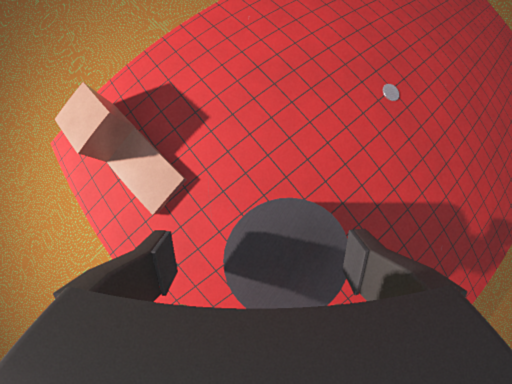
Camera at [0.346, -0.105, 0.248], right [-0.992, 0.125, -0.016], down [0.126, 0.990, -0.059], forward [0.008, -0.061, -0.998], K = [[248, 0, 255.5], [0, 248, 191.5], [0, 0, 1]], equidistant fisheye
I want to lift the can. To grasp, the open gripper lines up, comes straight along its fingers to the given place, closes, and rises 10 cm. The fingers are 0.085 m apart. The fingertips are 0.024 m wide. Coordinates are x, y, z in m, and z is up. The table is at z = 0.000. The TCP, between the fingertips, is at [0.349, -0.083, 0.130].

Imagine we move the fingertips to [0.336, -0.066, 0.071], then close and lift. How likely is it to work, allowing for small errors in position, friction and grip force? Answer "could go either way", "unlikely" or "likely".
likely
